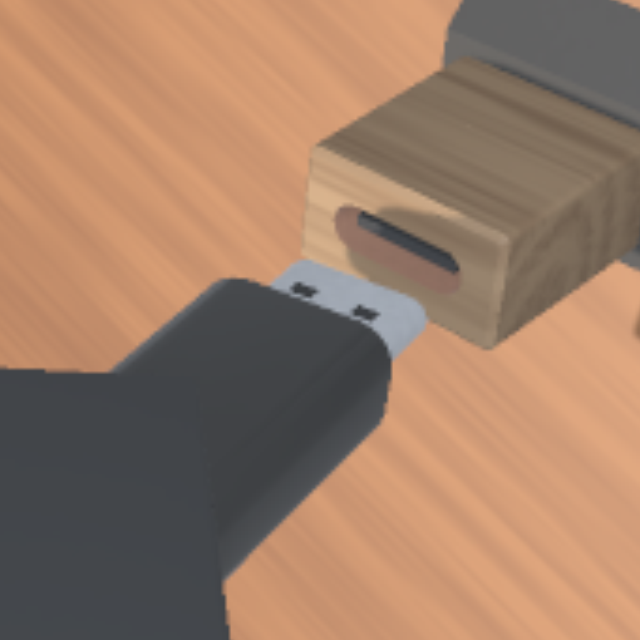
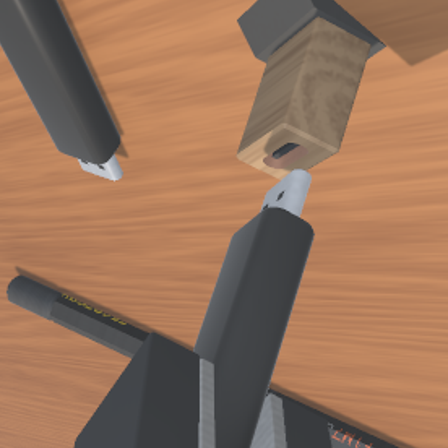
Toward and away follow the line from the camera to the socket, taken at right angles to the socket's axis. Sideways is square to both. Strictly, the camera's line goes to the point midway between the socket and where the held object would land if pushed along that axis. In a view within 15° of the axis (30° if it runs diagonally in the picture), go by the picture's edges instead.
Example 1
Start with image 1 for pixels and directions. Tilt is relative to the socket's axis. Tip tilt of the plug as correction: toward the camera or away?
As correction, the tip should be tilted 10° toward the camera.

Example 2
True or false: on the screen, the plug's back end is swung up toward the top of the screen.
False

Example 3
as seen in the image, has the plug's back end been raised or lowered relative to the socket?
it's been lowered.

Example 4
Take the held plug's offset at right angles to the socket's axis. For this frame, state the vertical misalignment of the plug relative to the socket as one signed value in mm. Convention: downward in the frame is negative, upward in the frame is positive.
-1.0 mm

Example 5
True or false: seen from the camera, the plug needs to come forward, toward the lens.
True

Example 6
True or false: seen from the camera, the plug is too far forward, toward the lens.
False

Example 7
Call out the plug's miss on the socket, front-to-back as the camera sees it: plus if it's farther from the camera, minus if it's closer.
+1.3 mm
